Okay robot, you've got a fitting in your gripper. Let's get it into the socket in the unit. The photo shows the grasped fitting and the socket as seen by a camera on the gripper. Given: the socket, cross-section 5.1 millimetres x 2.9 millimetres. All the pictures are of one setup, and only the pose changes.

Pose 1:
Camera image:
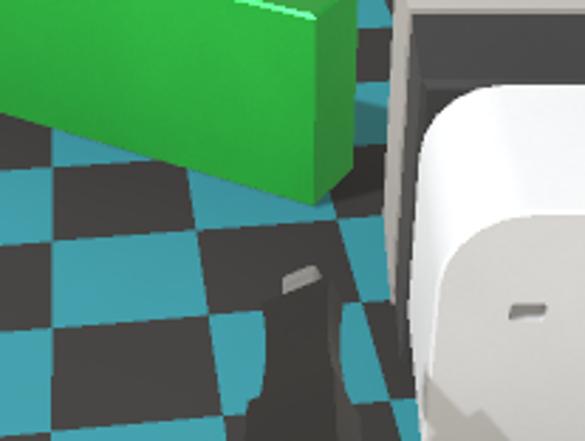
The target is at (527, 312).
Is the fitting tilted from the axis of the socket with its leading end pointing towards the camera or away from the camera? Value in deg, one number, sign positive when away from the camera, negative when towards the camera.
+7

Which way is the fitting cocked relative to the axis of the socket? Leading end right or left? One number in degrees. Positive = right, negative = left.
-1

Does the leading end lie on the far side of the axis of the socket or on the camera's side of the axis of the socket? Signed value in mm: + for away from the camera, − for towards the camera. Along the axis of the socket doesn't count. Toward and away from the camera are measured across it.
-12.3

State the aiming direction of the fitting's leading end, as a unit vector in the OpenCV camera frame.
[-0.01, -0.62, 0.79]

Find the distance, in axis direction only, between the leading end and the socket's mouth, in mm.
2.9 mm

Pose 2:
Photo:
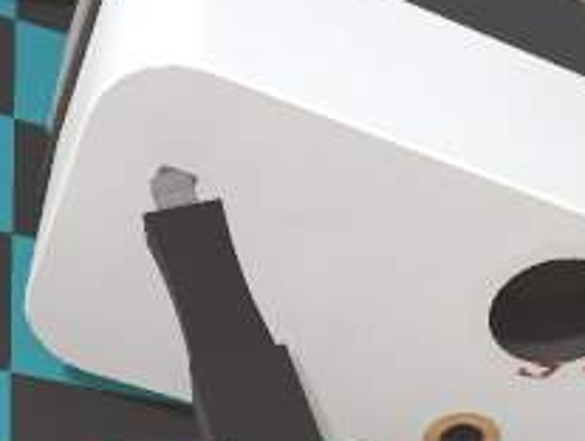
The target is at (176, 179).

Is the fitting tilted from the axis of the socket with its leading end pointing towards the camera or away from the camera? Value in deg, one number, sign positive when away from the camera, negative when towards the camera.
-3

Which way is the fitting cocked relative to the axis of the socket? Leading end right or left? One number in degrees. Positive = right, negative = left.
-18

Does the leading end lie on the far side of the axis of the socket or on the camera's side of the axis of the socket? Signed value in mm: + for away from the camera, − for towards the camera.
-1.3

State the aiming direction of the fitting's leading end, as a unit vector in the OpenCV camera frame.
[-0.29, -0.81, 0.51]

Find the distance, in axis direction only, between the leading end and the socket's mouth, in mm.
2.5 mm
